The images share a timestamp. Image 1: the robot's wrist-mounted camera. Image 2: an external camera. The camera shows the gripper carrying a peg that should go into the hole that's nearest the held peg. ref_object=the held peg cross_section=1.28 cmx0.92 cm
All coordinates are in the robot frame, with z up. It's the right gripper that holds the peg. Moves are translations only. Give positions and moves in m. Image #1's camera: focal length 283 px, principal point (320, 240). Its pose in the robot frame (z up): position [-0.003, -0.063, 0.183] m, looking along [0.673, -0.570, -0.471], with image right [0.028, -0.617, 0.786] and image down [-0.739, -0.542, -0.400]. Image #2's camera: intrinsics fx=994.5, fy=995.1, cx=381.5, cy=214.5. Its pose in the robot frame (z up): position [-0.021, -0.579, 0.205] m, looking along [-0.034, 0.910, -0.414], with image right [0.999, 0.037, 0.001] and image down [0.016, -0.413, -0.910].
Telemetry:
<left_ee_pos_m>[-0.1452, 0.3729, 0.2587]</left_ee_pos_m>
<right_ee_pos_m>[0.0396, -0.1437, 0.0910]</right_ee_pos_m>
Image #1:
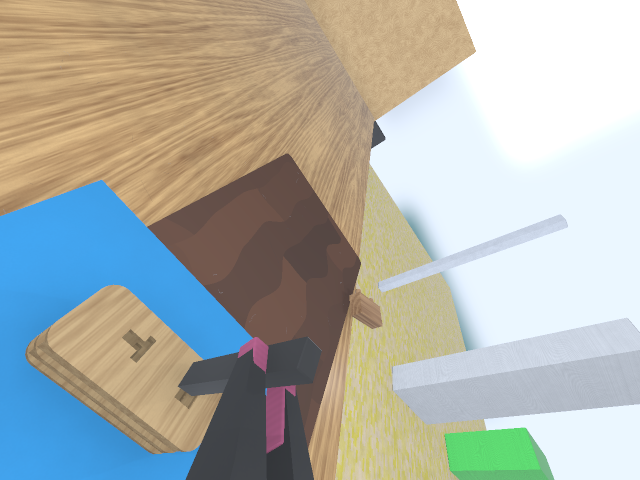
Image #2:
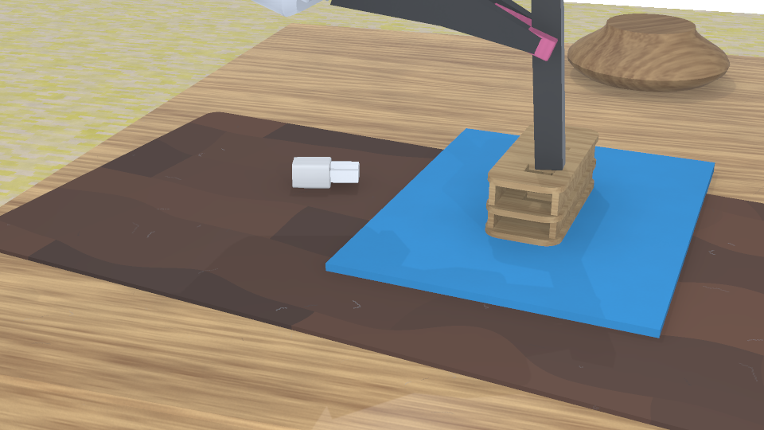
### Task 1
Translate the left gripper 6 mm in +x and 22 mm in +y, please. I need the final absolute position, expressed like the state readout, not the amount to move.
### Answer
[-0.1392, 0.3949, 0.2587]

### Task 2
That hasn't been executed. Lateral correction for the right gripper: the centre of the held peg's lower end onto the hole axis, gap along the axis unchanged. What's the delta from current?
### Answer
[-0.0048, -0.0016, 0.0000]
